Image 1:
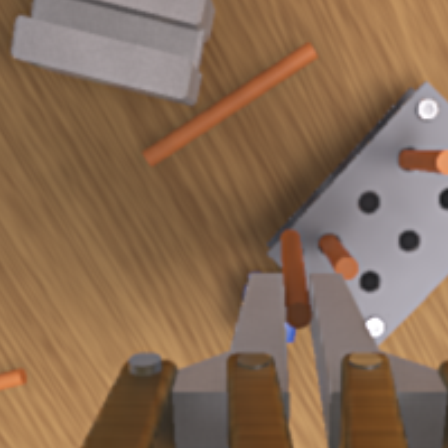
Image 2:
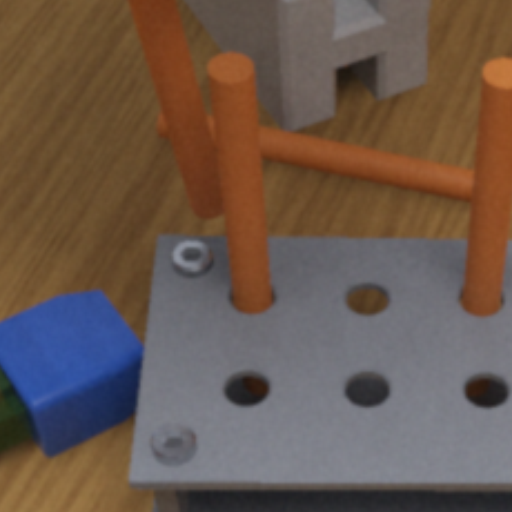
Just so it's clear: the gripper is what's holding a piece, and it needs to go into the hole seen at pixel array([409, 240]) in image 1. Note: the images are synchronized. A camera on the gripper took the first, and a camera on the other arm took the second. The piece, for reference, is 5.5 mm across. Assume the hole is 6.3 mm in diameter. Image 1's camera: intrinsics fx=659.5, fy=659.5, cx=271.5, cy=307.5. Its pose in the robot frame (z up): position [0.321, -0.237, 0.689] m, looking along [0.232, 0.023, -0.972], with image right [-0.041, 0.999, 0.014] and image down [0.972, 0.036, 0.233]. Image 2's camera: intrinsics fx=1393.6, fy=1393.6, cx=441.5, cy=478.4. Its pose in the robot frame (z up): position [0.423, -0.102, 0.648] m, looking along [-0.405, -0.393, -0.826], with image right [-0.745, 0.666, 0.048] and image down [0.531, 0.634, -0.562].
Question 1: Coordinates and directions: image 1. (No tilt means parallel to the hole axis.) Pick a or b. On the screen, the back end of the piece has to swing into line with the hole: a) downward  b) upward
b
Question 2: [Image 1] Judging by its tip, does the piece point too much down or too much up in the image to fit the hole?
up
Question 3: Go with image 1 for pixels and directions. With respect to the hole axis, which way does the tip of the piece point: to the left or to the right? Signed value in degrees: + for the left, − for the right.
-1
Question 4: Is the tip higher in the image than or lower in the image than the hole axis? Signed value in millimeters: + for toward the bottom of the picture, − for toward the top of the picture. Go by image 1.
-1.8
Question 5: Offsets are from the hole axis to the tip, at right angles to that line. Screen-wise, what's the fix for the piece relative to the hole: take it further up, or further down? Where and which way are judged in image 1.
Take it further down on the screen.
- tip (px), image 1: (290, 238)
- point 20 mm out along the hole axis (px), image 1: (425, 251)
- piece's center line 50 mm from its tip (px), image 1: (296, 297)
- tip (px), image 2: (210, 204)
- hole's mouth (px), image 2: (367, 387)
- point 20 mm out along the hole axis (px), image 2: (367, 290)
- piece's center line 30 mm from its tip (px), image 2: (164, 44)
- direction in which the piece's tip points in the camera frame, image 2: [0.05, 0.50, 0.87]
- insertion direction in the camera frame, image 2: [-0.05, 0.56, 0.83]
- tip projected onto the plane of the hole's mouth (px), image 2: (214, 241)
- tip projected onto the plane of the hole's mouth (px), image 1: (289, 235)
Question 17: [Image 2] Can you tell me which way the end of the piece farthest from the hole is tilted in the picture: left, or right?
Left
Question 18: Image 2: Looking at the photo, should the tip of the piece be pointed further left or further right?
It should be pointed further left.
